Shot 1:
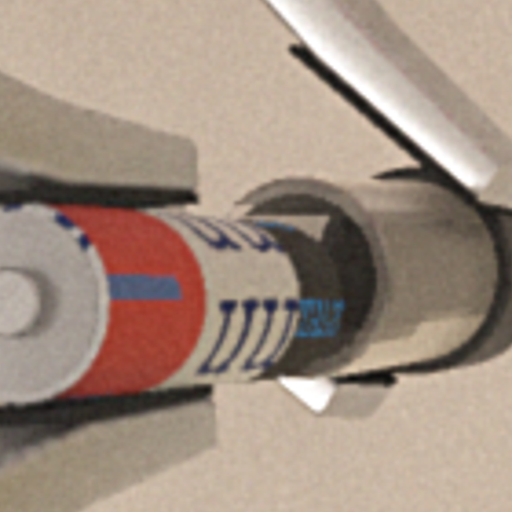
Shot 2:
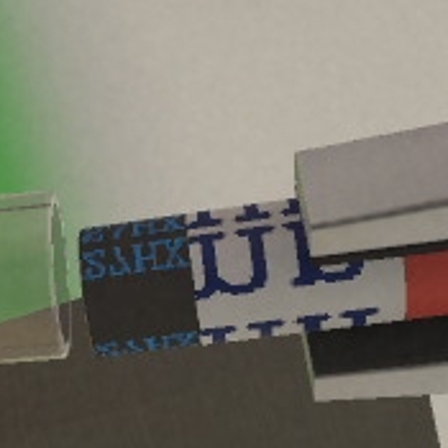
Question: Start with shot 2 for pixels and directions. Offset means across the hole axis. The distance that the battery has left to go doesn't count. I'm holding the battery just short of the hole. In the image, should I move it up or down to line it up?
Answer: up

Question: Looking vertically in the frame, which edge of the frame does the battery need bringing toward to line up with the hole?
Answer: The top edge

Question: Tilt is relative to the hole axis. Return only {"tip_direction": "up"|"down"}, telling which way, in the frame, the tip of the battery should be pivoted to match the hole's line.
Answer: {"tip_direction": "up"}

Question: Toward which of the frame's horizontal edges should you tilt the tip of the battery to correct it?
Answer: Toward the top edge

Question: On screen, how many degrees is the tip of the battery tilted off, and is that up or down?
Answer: 3°, down
